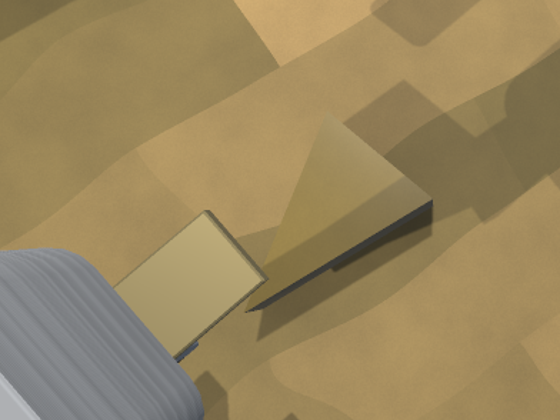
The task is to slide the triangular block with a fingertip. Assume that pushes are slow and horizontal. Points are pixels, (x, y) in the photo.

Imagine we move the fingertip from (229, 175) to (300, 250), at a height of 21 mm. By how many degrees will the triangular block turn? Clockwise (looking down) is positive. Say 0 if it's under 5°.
-31
